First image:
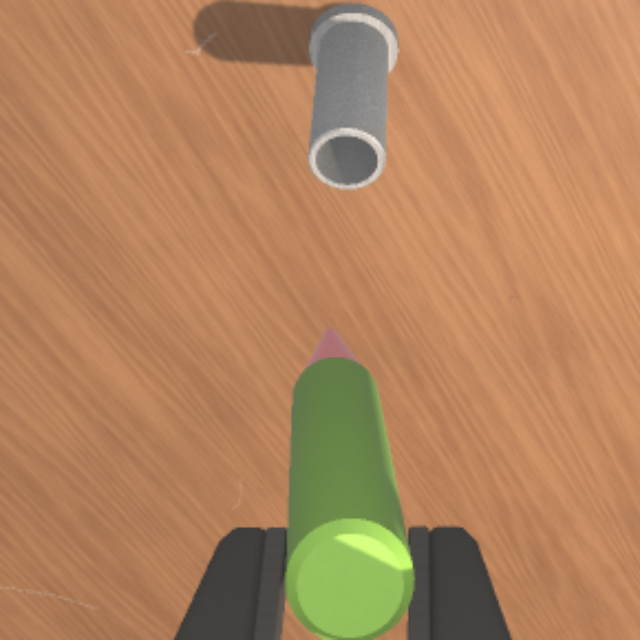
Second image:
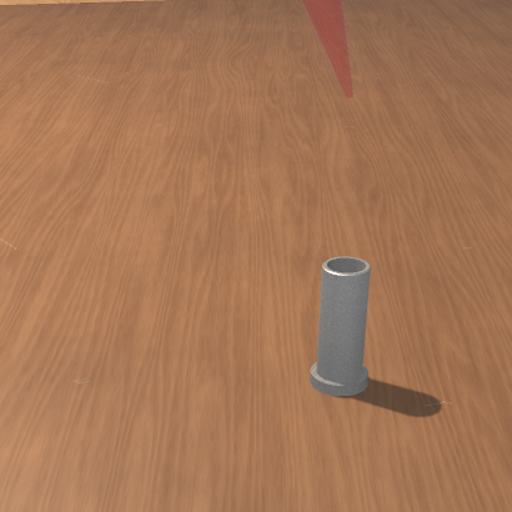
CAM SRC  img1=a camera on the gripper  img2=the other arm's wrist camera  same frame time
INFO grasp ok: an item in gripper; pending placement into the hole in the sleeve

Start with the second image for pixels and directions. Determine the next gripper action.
Tilt the item's rear end 14 degrees right and 30 degrees away from the camera, pivoting on its tip. Move the item 2 mm right and 7 mm away from the camera. Then slide it straight in.
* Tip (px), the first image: (330, 335)
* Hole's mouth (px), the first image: (346, 160)
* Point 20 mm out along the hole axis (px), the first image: (342, 229)
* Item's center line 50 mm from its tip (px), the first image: (337, 427)
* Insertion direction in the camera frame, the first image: [0.02, -0.60, 0.80]
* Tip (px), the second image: (349, 95)
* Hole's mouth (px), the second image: (346, 265)
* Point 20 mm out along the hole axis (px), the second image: (350, 203)
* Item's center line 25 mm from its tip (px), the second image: (329, 23)
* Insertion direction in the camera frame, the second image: [0.04, 0.88, 0.48]
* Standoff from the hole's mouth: 54 mm
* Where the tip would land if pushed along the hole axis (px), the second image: (338, 274)
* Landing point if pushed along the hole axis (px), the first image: (344, 128)
